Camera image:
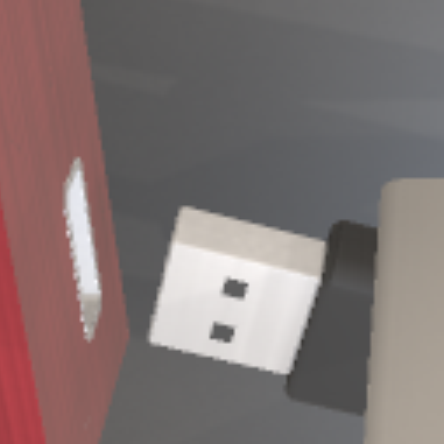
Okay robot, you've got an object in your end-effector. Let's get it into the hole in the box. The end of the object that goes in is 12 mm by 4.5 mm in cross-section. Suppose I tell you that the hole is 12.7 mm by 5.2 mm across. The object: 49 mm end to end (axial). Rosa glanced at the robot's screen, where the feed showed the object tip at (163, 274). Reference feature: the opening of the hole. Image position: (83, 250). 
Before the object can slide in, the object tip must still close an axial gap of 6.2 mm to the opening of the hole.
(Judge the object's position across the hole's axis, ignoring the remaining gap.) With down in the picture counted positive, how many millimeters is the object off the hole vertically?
2.1 mm
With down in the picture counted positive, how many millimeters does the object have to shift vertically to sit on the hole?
-2.1 mm
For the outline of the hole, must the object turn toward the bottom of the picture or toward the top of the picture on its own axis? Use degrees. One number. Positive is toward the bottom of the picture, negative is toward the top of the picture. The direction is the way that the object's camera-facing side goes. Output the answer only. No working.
-12
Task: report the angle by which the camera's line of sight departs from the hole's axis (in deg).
77 degrees
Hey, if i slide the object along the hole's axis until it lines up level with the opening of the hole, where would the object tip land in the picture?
(85, 276)
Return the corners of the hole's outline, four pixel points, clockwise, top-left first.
(78, 165), (99, 298), (88, 333), (66, 197)
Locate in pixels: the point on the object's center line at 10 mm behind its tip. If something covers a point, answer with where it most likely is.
(284, 304)
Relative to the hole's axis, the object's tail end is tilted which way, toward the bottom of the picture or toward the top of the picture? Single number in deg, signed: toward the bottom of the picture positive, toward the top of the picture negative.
+15
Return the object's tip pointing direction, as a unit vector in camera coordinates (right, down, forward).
[-0.95, -0.24, -0.21]
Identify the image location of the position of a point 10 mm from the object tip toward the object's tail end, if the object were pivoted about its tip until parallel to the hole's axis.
(288, 272)
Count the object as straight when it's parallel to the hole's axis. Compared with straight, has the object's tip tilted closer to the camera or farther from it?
Closer to the camera.
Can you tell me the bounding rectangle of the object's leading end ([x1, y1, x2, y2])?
[146, 203, 181, 343]
